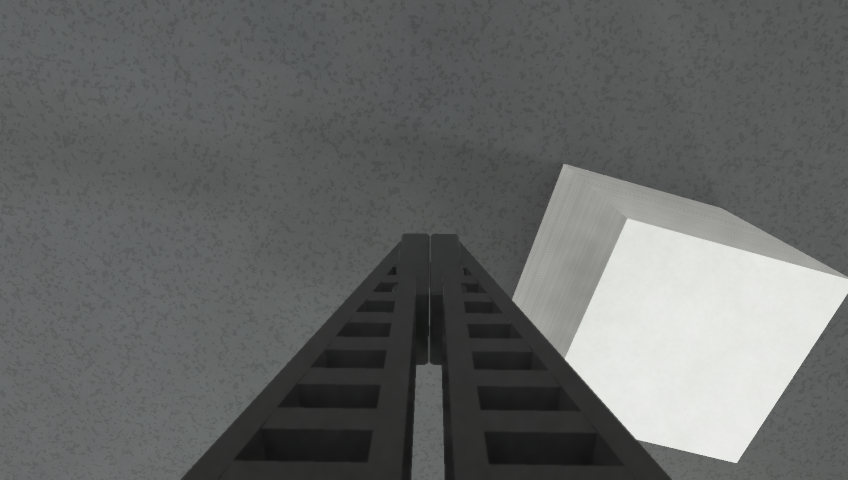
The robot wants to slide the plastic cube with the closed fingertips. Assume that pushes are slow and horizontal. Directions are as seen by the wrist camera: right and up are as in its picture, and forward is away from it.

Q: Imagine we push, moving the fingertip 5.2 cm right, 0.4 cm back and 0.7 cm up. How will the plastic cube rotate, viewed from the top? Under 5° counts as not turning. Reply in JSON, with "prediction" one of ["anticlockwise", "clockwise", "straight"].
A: {"prediction": "clockwise"}

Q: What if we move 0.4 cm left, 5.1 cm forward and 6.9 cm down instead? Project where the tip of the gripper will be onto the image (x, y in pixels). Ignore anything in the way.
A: (416, 449)
